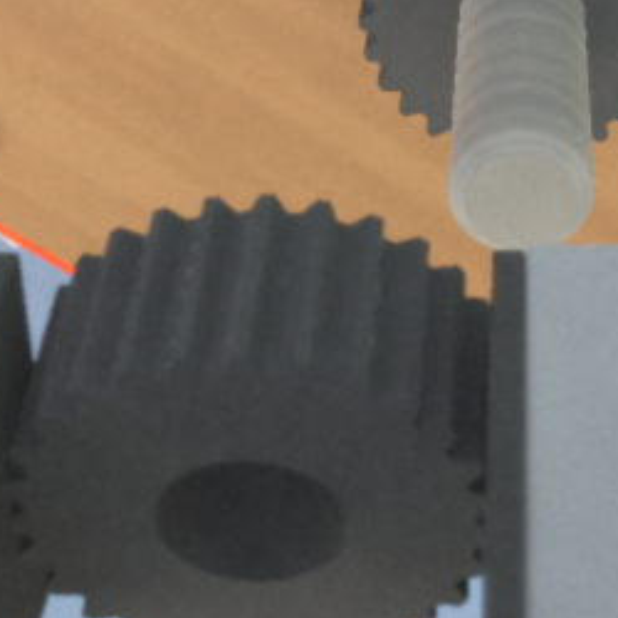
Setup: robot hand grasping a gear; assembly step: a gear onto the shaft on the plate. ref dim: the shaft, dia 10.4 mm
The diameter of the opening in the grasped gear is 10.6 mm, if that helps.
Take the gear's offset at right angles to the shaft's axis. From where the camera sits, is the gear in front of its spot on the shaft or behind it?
in front

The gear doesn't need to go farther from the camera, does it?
Yes, it does.

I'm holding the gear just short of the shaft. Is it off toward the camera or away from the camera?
It's off toward the camera.

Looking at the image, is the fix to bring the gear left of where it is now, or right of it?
The fix is to bring it right.

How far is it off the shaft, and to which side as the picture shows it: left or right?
14.7 mm to the left

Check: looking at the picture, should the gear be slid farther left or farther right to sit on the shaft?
Farther right

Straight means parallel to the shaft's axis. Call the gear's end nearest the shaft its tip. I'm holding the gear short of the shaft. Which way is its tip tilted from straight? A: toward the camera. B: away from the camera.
A

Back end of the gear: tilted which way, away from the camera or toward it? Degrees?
Away from the camera, 11°

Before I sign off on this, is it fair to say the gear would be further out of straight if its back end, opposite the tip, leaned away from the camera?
Yes
